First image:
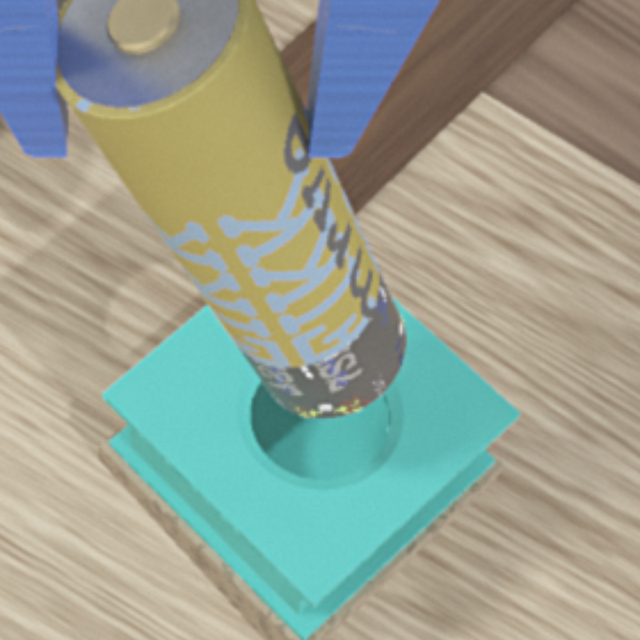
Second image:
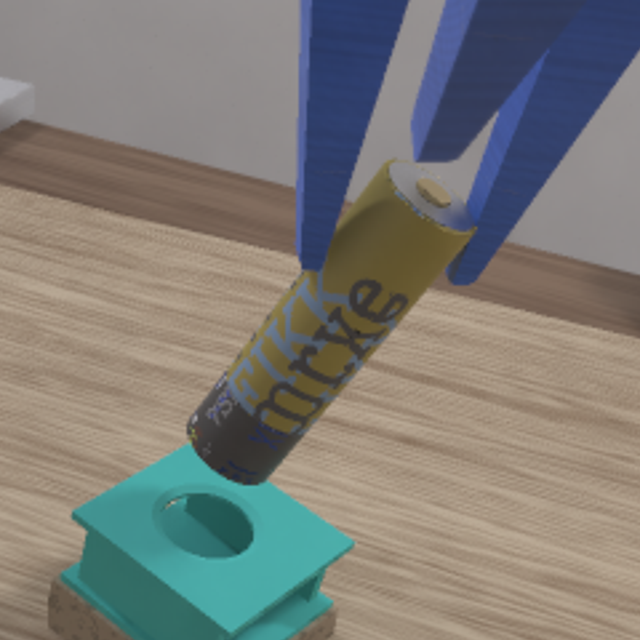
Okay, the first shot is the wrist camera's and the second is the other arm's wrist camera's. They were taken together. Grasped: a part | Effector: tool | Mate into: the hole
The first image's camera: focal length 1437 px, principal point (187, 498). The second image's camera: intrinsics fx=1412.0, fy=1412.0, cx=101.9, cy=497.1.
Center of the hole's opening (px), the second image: (208, 521)
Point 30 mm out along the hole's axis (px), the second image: (236, 416)
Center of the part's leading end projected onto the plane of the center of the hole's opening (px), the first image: (319, 411)
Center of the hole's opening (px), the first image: (320, 411)
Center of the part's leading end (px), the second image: (228, 449)
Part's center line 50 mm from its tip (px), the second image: (366, 276)
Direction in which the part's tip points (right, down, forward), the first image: [0.35, 0.36, 0.87]
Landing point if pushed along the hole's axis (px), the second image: (208, 521)
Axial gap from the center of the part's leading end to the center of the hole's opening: 21.1 mm
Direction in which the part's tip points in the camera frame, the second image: [-0.48, 0.64, 0.60]
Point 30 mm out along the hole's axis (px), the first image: (338, 321)
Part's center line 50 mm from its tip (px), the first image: (213, 143)
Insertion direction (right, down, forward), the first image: [0.00, 0.34, 0.94]
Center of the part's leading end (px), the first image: (332, 350)
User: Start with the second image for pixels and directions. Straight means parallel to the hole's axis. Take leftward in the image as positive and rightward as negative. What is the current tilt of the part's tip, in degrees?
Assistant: 20°
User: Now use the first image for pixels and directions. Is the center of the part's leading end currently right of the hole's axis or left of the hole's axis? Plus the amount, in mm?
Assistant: 0.0 mm
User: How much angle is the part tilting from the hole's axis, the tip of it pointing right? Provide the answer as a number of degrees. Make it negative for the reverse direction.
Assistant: +20
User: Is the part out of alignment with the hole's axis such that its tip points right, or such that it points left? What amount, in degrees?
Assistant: Right, 20 degrees
